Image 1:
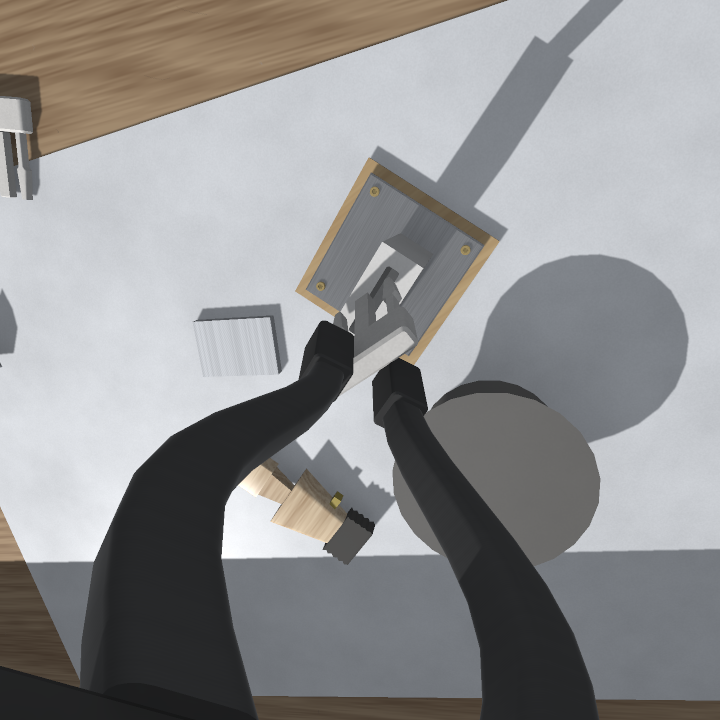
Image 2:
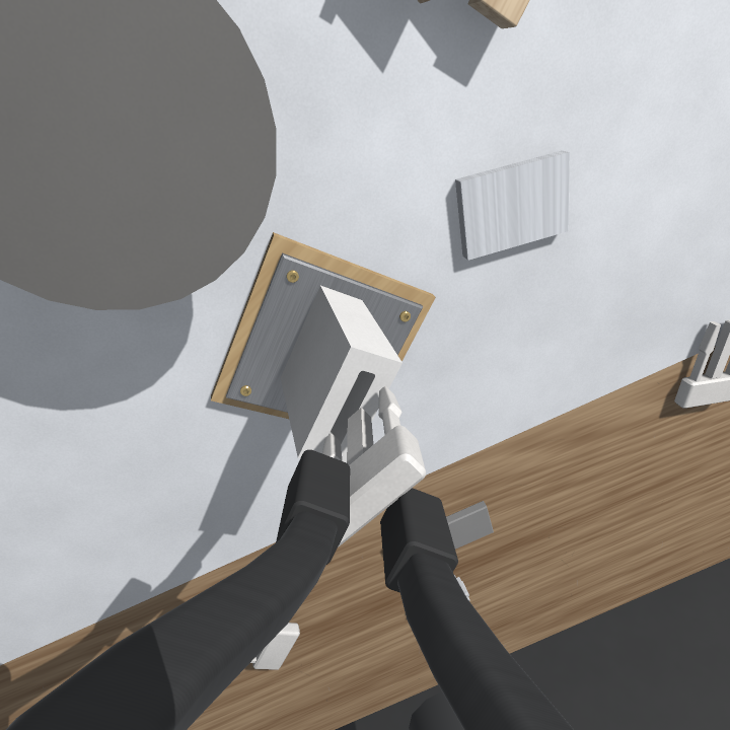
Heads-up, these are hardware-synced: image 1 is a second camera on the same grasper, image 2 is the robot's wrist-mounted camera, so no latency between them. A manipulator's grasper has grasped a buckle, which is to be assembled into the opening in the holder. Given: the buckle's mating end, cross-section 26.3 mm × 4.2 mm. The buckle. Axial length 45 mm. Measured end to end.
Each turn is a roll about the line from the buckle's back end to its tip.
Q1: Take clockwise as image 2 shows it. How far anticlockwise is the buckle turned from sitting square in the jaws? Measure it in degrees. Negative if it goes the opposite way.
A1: -23

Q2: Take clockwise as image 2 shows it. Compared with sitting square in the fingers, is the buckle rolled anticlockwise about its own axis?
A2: no

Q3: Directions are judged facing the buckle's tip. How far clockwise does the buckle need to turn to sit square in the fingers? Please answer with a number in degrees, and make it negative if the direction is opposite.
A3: 23

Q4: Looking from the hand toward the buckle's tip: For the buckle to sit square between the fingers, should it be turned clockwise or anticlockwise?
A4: anticlockwise
